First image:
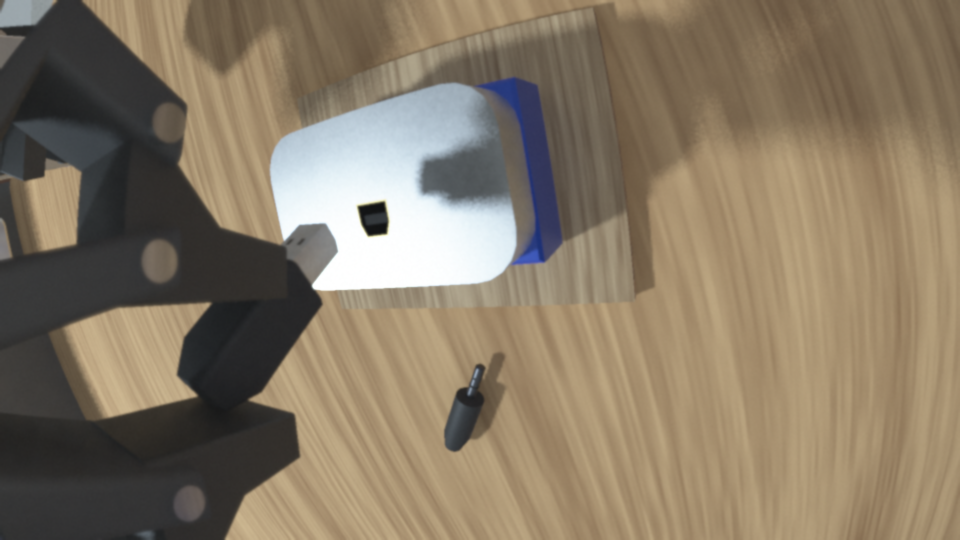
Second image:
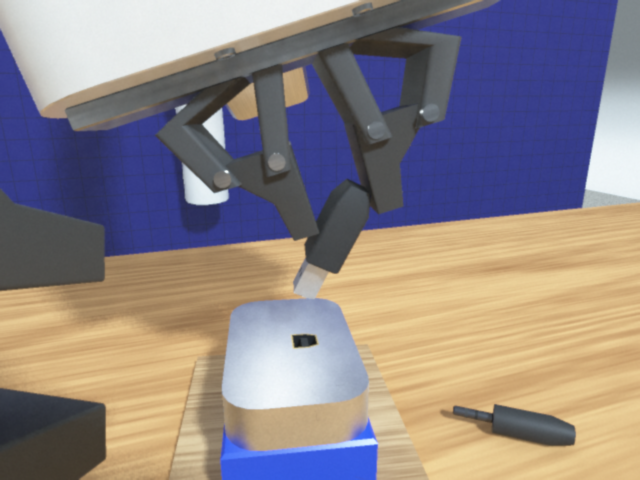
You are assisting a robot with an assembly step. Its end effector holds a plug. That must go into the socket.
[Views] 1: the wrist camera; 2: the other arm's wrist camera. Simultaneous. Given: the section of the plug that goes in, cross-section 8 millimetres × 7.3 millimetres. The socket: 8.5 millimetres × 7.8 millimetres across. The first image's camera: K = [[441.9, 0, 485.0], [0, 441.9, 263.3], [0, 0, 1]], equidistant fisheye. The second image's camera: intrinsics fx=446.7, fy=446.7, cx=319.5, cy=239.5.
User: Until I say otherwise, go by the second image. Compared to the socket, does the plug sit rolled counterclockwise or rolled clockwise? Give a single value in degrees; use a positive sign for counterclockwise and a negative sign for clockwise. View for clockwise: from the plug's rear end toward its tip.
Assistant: -3
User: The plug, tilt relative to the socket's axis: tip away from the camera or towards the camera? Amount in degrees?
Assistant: 3° away
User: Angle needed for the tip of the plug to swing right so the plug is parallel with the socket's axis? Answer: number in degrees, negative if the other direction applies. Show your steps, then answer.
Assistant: Tip at (303, 291)
30 mm back along its center line: (346, 209)
If it were straight, that would be at (301, 198)
The difference has a component of 44.4 px right
At about 3.35 px/mm, that's 44.4 / 3.35 = 13.3 mm
Its rear end leans asin(13.3 / 30) = 26° that way, so its tip points left
=> +26
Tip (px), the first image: (321, 237)
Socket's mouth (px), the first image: (374, 219)
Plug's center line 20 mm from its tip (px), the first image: (260, 312)
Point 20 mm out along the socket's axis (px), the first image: (313, 240)
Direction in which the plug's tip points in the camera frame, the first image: [0.34, -0.68, 0.65]
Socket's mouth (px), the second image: (304, 340)
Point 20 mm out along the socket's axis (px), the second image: (303, 284)
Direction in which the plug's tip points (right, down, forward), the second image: [-0.44, 0.85, 0.29]
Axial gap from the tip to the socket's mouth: 17.6 mm
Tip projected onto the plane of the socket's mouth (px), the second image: (304, 340)
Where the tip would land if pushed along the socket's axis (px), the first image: (374, 218)
